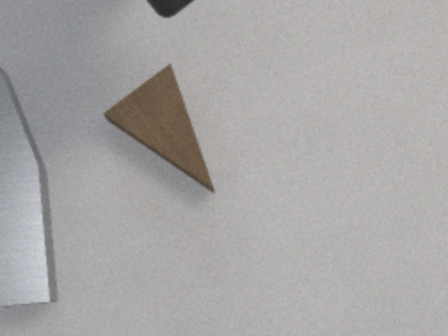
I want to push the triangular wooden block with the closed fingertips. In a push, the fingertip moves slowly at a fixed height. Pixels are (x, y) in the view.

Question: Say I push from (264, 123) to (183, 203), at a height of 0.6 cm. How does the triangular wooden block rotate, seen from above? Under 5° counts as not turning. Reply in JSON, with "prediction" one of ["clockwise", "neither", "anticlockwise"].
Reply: {"prediction": "clockwise"}
